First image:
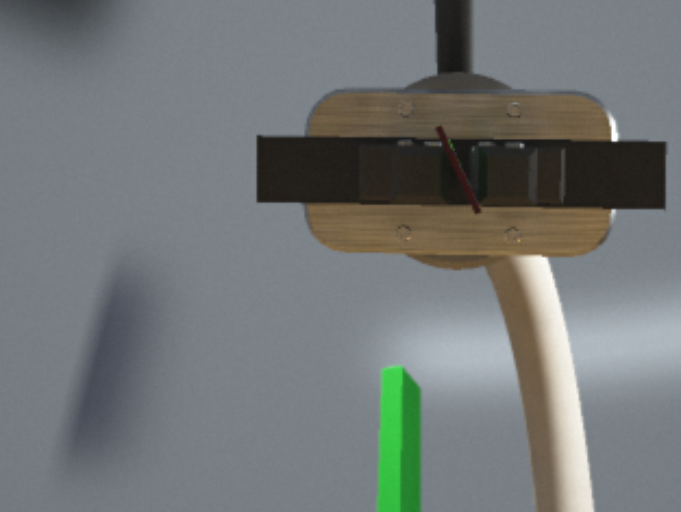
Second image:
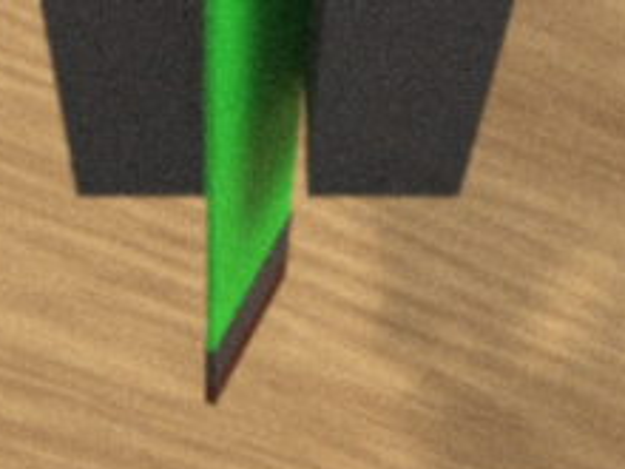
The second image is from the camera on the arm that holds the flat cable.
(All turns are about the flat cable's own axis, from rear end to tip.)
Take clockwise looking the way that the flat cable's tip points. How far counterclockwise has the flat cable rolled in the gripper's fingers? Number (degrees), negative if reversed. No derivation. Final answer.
-25.9
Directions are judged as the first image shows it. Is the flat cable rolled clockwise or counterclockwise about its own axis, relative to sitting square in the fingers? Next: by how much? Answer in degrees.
25.9° counterclockwise
